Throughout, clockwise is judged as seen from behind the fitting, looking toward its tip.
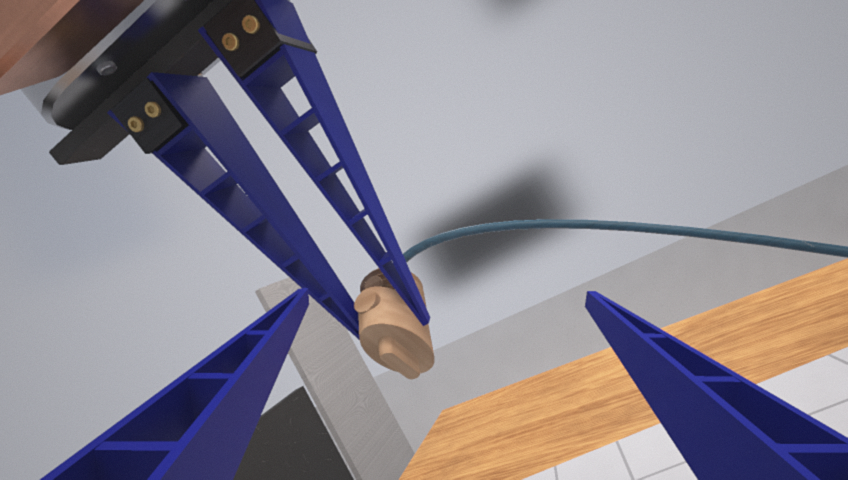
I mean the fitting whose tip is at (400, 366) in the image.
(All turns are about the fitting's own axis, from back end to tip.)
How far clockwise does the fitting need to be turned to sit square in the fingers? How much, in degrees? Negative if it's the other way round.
2.8
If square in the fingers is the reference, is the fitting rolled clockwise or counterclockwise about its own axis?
counterclockwise
